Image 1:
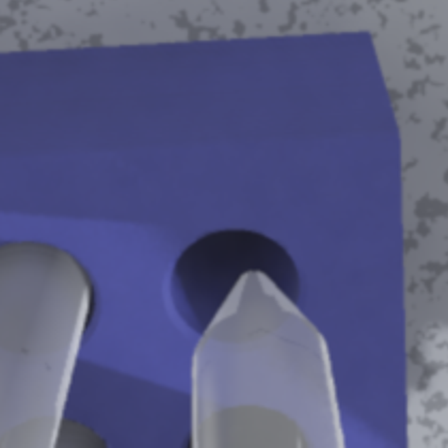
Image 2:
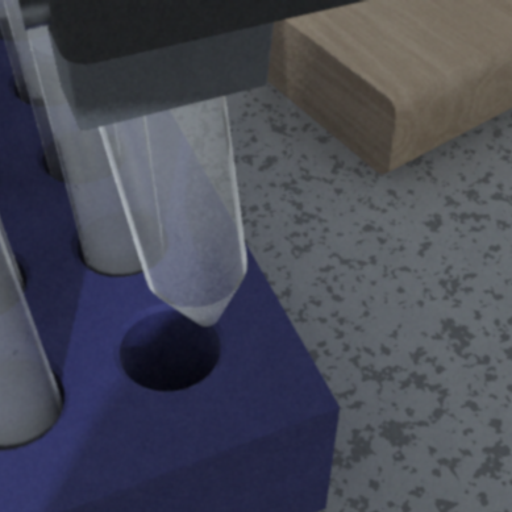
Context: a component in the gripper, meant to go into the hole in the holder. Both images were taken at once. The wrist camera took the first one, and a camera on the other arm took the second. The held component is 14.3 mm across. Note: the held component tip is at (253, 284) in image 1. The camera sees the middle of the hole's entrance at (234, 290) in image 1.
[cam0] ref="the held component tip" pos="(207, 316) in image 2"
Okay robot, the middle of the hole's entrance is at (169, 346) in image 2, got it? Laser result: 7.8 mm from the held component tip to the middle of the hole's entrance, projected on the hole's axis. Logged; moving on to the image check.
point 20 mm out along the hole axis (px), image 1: (232, 399)
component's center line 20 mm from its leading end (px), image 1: (265, 414)
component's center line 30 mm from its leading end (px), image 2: (177, 180)
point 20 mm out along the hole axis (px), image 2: (156, 261)
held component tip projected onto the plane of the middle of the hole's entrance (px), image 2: (209, 346)
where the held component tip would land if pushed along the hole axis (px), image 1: (253, 247)
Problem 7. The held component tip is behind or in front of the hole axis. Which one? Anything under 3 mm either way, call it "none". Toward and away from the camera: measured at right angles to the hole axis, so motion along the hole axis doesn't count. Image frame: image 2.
none
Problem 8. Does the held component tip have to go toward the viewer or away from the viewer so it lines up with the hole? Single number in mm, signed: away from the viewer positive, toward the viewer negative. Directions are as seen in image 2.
1
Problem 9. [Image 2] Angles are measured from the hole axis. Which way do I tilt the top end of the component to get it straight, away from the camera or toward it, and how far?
Away from the camera, 4.2 degrees
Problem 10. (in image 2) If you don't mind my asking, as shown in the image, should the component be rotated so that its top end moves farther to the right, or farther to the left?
Its top end should move 4.3° farther to the right.
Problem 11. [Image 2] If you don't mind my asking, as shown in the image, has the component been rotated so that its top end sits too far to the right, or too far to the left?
Its top end sits 4.3° too far to the left.
